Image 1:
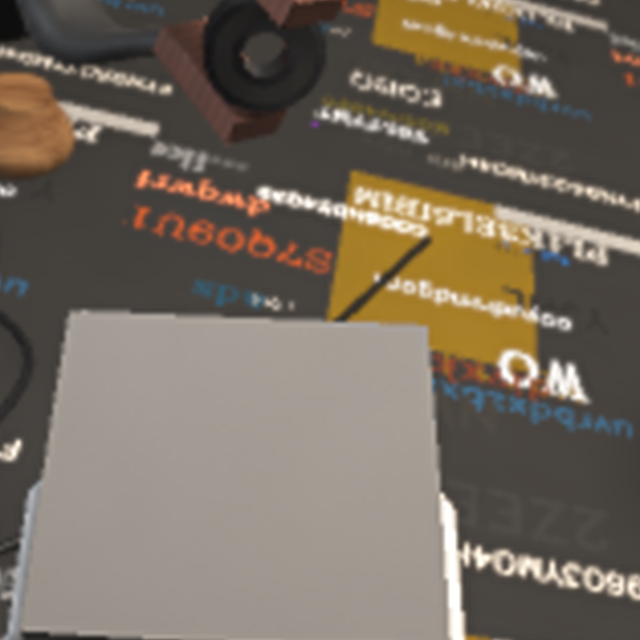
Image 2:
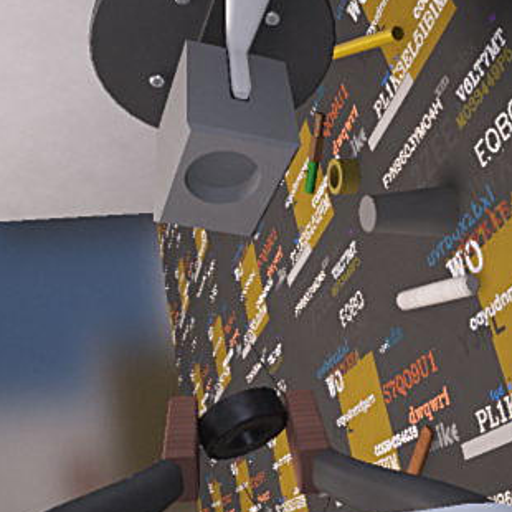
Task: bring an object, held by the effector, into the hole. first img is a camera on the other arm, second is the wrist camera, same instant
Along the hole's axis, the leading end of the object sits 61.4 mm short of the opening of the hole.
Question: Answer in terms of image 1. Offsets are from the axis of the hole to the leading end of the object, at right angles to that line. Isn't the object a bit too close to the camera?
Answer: No
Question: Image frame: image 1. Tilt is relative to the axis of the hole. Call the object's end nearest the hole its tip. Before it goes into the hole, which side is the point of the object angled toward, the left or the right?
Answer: It's angled toward the right.
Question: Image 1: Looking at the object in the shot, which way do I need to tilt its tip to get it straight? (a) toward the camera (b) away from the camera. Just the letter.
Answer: b
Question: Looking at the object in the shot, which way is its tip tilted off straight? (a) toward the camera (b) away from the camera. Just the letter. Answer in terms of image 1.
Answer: a
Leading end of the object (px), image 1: (265, 55)
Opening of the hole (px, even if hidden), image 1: (215, 385)
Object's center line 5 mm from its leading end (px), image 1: (261, 44)
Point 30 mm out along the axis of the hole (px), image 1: (227, 195)
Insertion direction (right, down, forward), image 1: [-0.01, 0.72, -0.69]
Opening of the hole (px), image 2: (222, 178)
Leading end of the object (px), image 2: (236, 413)
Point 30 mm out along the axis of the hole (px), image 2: (228, 274)
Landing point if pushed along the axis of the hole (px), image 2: (222, 190)
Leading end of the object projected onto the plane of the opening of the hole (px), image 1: (253, 393)
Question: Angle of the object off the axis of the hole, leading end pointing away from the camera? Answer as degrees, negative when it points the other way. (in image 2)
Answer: 1
